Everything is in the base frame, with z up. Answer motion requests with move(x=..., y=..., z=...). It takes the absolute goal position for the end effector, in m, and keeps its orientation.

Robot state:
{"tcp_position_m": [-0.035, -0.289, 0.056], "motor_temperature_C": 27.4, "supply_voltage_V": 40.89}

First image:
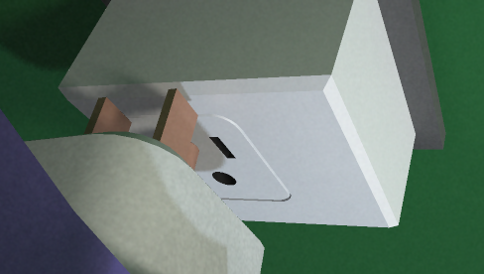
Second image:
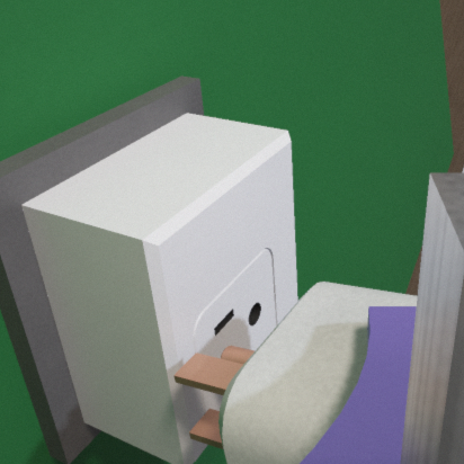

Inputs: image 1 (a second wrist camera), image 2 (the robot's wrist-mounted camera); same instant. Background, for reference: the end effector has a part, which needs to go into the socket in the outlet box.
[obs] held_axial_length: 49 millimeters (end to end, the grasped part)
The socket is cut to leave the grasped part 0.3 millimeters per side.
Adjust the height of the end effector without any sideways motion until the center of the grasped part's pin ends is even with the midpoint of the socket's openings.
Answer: move(x=-0.035, y=-0.289, z=0.052)
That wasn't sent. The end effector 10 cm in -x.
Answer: move(x=-0.135, y=-0.289, z=0.056)
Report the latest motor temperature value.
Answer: 27.4 C
